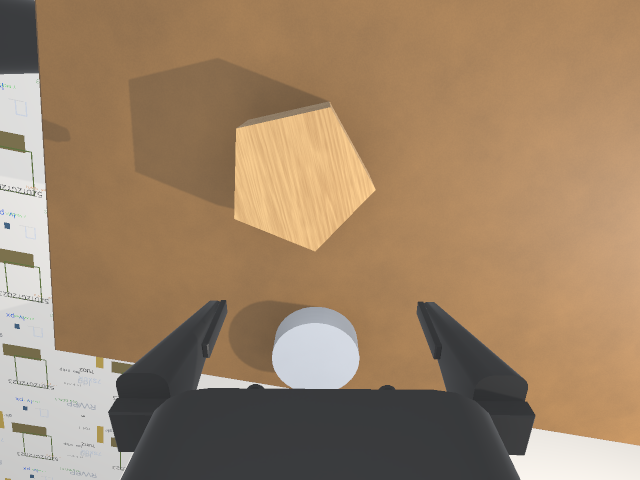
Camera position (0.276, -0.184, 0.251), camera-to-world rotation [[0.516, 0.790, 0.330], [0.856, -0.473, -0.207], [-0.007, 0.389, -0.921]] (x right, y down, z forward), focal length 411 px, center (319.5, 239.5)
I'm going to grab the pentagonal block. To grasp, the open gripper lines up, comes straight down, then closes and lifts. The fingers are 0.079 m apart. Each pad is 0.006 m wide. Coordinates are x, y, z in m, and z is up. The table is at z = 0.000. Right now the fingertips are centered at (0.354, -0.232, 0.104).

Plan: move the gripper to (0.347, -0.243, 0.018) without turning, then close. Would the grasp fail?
Yes.

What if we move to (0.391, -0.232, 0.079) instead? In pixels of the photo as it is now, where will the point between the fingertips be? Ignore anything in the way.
(359, 333)

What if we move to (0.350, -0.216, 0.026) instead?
(342, 216)

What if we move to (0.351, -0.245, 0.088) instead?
(294, 294)

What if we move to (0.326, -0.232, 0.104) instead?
(285, 253)
